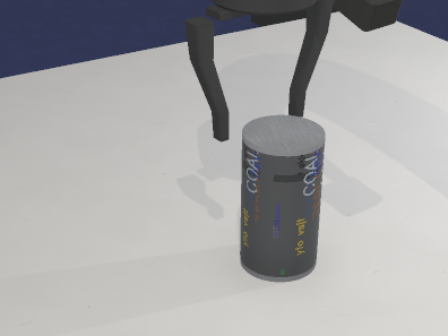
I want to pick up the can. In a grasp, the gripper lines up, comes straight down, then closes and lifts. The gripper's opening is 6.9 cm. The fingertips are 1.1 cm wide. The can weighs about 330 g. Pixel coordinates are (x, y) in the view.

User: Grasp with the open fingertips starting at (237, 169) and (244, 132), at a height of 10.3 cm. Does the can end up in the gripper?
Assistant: No.
